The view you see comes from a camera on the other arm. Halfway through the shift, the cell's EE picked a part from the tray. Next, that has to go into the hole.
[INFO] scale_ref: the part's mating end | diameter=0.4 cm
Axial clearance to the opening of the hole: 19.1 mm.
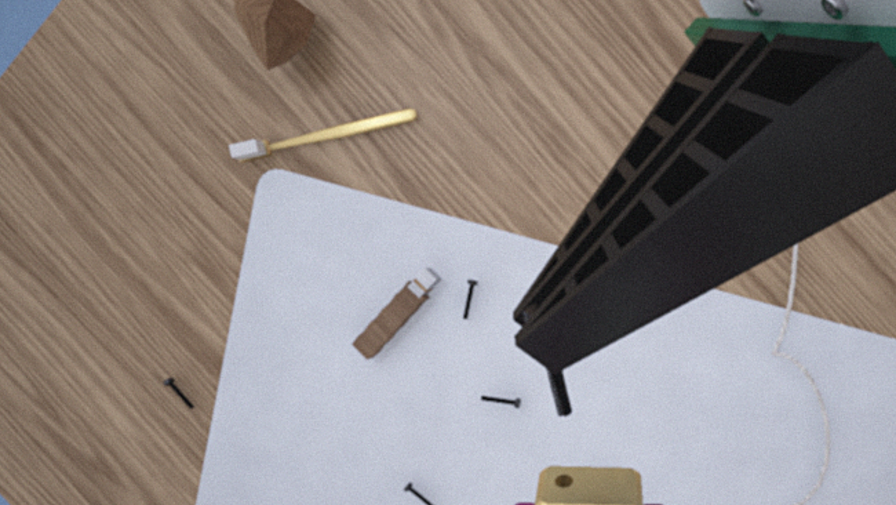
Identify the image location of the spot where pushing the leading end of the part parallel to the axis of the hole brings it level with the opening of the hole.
[566, 471]
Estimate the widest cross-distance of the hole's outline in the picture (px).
19 px
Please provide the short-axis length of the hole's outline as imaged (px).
13 px
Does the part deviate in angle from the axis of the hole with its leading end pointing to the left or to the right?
Right
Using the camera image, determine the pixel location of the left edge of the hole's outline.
[554, 481]
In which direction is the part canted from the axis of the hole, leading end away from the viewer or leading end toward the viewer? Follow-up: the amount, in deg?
Toward, 2°
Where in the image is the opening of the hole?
[563, 480]
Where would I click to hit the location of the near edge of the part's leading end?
[565, 417]
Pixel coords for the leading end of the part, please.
[565, 412]
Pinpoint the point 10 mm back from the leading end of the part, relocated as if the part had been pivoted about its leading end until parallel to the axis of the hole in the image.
[564, 379]
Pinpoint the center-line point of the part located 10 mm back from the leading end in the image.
[556, 379]
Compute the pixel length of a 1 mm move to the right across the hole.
3.8
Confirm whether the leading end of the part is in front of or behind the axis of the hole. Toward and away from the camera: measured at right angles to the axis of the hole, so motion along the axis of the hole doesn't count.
Behind
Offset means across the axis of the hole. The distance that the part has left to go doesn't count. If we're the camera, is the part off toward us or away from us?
away from us
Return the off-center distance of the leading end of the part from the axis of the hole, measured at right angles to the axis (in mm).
3.5 mm
